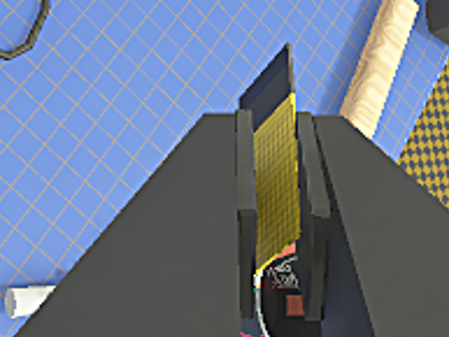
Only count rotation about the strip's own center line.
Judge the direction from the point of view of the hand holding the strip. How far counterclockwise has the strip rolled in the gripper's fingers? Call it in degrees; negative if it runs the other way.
-28
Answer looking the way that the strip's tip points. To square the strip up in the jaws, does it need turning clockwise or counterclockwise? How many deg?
Counterclockwise, 28°
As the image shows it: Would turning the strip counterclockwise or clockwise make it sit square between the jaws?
Counterclockwise
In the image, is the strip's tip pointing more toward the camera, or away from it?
Away
